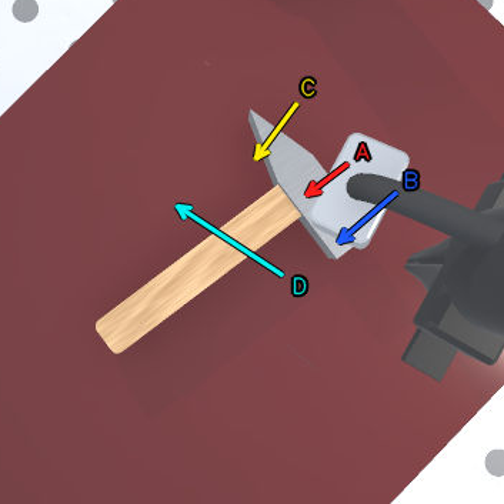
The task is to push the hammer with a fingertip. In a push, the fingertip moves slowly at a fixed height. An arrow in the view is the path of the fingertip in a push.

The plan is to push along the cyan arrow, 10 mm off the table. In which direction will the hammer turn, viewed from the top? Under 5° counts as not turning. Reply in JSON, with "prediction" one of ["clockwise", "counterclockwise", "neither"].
{"prediction": "clockwise"}
